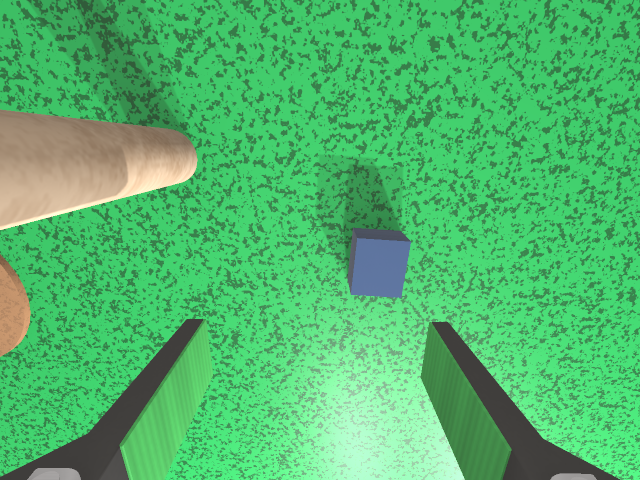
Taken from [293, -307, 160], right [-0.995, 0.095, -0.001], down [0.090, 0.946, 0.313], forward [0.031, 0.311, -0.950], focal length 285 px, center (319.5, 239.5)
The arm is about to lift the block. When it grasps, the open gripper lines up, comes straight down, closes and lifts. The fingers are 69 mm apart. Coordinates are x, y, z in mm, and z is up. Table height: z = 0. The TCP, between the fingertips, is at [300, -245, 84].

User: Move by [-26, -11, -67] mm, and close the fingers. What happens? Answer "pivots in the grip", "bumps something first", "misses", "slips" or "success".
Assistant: success
